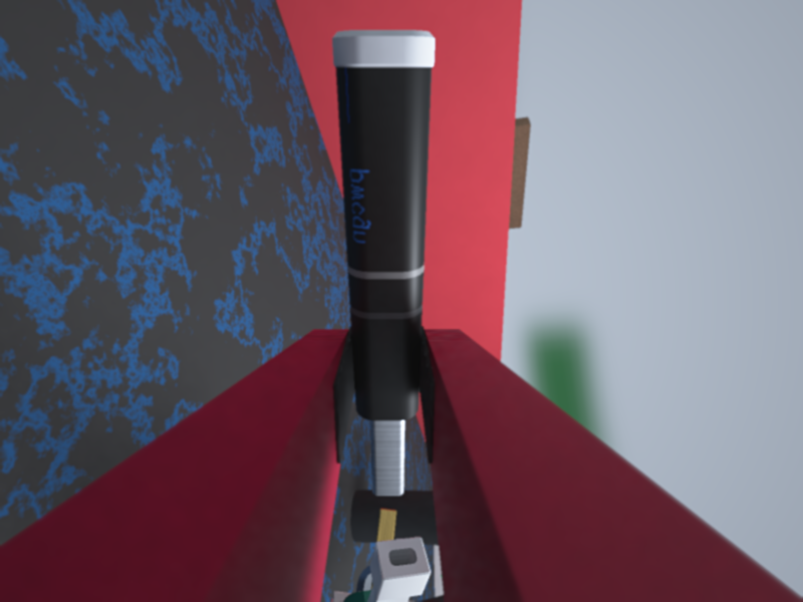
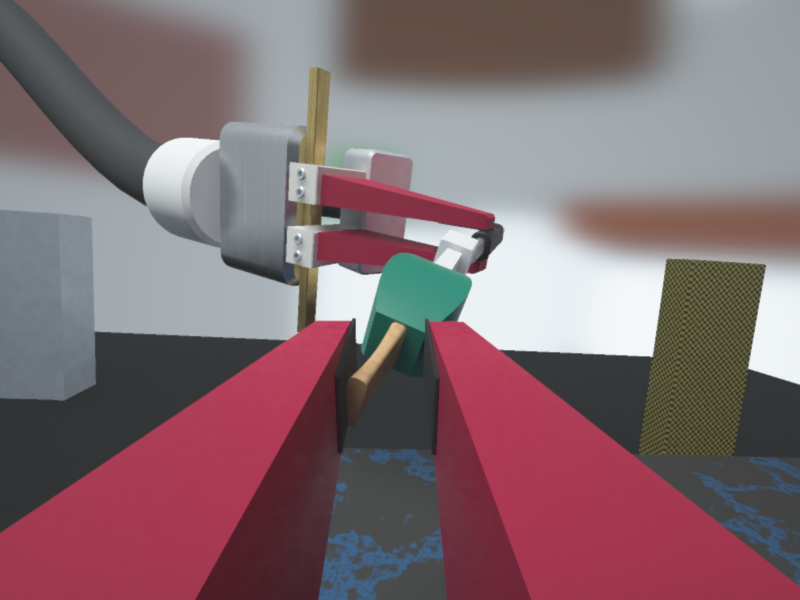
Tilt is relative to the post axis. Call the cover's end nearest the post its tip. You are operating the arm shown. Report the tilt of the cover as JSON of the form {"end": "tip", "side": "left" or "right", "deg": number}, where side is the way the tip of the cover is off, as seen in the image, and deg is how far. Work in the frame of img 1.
{"end": "tip", "side": "right", "deg": 10.7}
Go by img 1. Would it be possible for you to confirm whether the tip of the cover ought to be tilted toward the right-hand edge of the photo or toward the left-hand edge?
It ought to be tilted toward the left-hand edge.
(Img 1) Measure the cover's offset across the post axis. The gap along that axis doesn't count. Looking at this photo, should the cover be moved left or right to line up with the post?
It should be moved left.
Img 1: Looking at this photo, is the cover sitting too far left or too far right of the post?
It's sitting too far right.
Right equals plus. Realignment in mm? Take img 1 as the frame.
-3.3 mm
